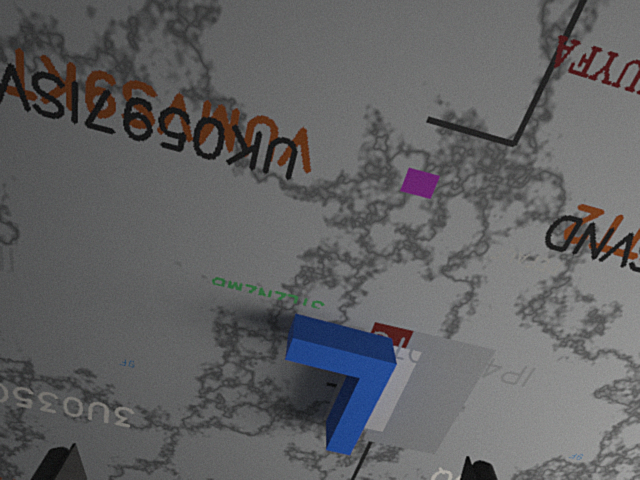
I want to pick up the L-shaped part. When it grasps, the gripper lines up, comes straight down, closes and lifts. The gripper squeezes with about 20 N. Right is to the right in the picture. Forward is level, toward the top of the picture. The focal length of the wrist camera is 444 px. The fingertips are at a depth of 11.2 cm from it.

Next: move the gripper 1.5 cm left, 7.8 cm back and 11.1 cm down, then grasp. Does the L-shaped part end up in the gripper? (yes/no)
no
